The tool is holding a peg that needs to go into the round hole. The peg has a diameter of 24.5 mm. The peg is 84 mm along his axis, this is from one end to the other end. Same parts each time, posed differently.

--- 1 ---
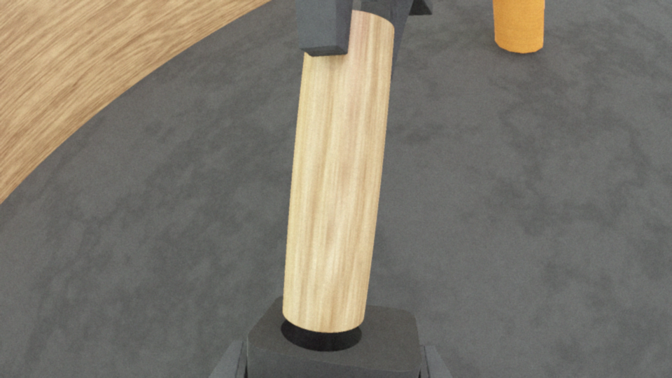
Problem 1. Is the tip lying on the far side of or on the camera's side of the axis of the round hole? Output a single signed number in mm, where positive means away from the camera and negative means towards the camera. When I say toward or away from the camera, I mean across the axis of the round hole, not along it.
0
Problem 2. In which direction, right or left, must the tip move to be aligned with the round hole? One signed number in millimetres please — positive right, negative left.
0
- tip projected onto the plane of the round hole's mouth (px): (321, 330)

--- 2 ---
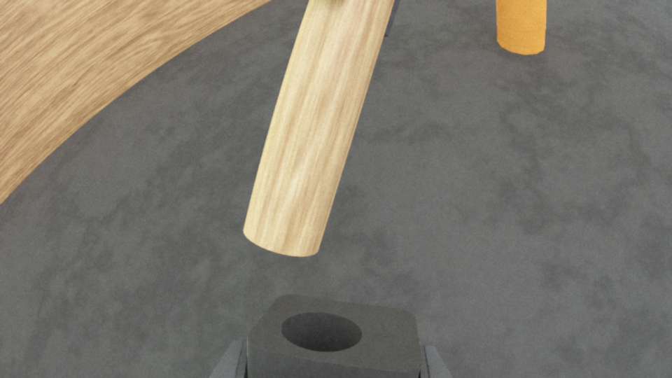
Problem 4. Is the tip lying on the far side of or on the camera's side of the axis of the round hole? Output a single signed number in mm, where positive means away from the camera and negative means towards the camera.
11
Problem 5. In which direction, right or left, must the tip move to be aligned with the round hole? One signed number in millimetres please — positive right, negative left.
15
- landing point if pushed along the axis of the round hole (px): (277, 311)

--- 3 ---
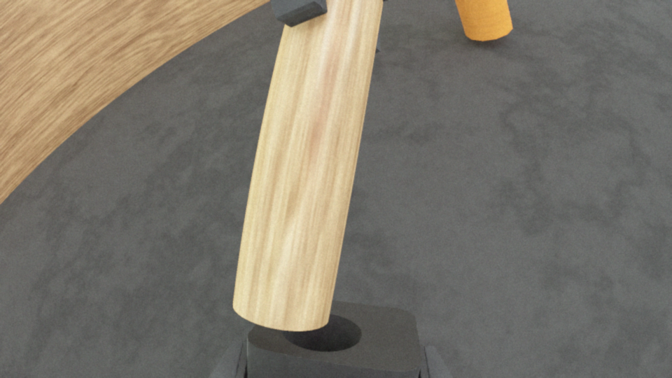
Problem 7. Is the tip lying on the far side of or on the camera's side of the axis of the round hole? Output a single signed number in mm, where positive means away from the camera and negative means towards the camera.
-15
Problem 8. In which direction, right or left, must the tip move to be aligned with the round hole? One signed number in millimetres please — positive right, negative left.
12
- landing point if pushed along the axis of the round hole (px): (278, 353)

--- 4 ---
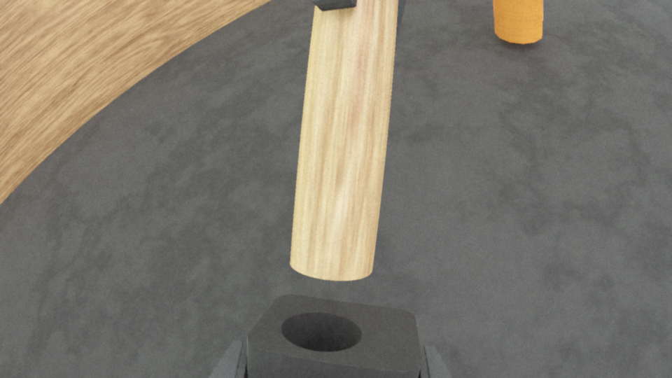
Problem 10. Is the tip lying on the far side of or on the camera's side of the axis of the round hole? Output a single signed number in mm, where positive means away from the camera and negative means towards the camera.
3
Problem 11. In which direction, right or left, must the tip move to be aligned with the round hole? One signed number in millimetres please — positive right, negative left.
-1
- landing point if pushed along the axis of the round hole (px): (325, 325)

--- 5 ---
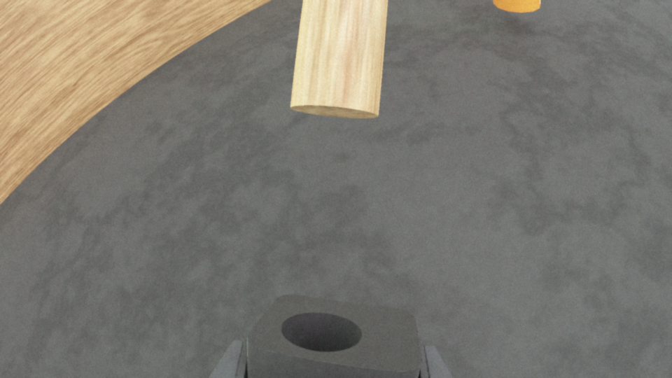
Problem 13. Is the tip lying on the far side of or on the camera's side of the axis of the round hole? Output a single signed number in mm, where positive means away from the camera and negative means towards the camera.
1
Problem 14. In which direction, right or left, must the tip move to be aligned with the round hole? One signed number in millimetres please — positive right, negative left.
2
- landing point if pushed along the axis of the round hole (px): (314, 328)

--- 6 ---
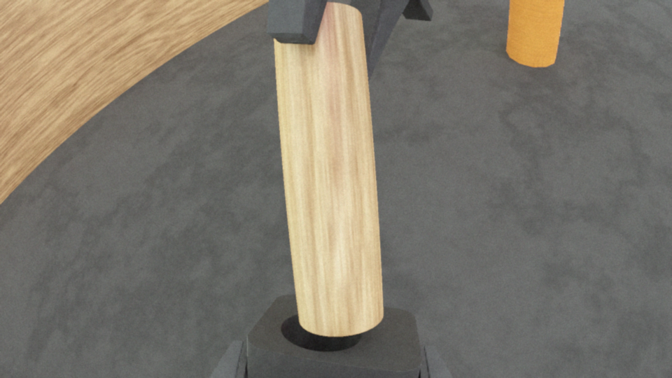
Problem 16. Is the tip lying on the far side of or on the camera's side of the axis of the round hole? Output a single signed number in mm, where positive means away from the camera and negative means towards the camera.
-3
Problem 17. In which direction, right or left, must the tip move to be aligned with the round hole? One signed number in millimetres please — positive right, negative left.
-5
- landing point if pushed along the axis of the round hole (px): (338, 337)

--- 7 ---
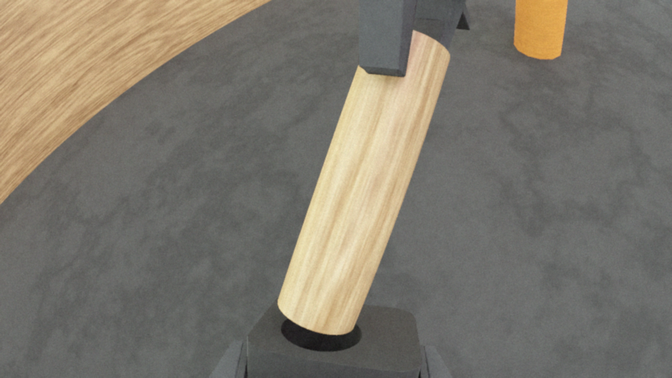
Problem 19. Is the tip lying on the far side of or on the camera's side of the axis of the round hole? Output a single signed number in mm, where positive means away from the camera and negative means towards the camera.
1
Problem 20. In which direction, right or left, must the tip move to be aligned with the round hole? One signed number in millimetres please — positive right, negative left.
2
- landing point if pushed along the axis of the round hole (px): (314, 328)

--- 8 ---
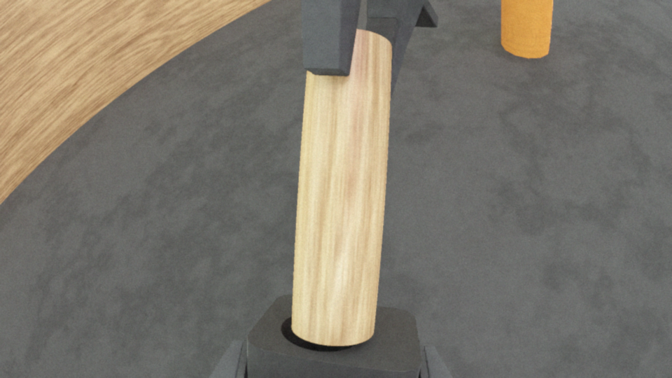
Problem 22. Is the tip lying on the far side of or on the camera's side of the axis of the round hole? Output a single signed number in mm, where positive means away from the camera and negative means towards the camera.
-3
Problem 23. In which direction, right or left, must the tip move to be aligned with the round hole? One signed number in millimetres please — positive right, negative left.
-3
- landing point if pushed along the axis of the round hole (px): (331, 335)
